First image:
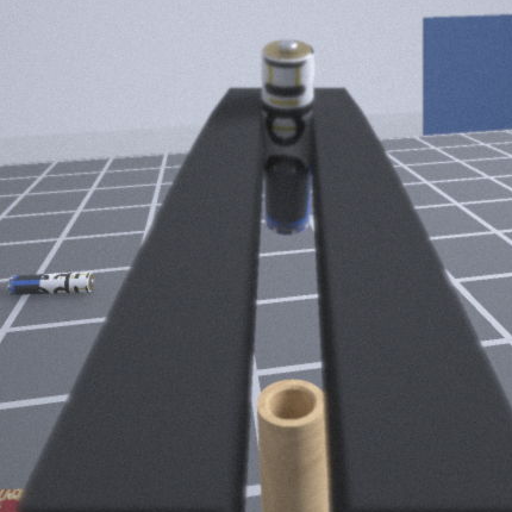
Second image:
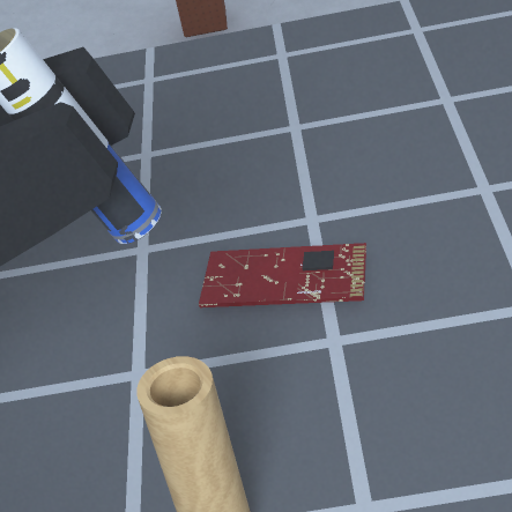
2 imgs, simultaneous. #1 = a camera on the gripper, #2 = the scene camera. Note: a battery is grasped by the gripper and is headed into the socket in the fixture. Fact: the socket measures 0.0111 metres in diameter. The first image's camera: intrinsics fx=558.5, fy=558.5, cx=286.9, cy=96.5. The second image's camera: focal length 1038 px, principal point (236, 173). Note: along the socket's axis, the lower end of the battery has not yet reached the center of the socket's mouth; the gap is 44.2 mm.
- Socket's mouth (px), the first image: (291, 401)
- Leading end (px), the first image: (287, 221)
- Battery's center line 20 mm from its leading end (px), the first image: (287, 150)
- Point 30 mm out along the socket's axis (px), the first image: (286, 284)
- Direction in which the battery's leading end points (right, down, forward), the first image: [0.00, 0.88, 0.48]
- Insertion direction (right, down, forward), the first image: [0.03, 0.99, 0.14]
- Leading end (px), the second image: (139, 224)
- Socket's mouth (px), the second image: (174, 384)
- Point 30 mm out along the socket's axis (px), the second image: (142, 280)
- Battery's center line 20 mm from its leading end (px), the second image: (76, 148)
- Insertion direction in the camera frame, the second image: [0.18, 0.80, 0.57]
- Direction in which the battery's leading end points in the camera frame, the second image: [0.51, 0.70, 0.49]
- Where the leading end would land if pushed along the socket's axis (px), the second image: (187, 386)
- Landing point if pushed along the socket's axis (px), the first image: (293, 393)
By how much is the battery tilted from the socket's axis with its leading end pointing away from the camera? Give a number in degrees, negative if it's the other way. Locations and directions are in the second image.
-6
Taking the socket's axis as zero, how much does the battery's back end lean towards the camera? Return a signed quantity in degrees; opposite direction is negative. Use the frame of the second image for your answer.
-6
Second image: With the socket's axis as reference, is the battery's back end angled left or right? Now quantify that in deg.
20 degrees left
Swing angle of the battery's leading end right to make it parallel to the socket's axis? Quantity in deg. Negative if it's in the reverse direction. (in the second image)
-20
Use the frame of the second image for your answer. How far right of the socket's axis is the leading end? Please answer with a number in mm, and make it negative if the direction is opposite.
+2.6
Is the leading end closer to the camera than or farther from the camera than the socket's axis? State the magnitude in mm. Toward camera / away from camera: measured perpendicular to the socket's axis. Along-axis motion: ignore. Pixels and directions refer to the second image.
1.6 mm closer
